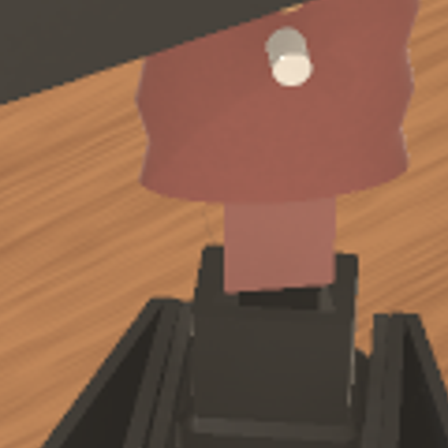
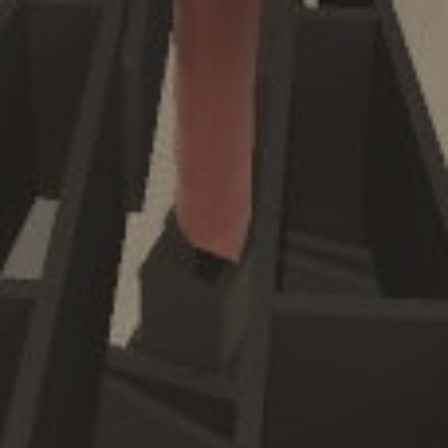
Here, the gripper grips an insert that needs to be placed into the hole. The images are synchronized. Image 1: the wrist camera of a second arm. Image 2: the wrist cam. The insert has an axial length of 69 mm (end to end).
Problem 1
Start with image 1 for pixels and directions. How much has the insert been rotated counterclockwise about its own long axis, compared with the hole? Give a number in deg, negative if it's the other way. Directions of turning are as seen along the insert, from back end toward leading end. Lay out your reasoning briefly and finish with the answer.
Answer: Across its leading end, its midline runs from [222, 273] to [327, 265]
Matched to the hole, that would run from [222, 266] to [327, 273]
So it's rolled about 13° counterclockwise
Answer: +13
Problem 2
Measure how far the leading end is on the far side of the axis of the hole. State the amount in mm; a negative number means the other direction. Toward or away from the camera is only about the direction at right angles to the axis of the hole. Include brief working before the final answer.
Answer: Image 1: leading end at [275, 269], hole at [276, 283]
Image 2: leading end at [222, 225], hole at [208, 239]
Let g be the gap along the axis, d the offset away from image 1's camera, and s the offset to the right in image 1
s ≈ -0.1 mm
In image 1 it looks 1.2 mm out along the axis: 0.76 g + 0.65 d = 1.2
In image 2 it looks 1.5 mm across the axis (right is positive): -0.93 d + 0.36 s = 1.5
Solving: g = 3.0 mm, d = -1.7 mm
Answer: -1.7
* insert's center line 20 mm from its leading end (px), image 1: [277, 75]
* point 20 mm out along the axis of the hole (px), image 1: [278, 95]
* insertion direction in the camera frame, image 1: [-0.07, 0.77, 0.63]
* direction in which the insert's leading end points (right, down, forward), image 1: [-0.07, 0.77, 0.63]
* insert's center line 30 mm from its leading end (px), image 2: [225, 18]
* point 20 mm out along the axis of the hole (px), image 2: [208, 108]
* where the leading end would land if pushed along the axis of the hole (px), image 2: [222, 245]
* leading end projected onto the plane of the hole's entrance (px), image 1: [275, 296]
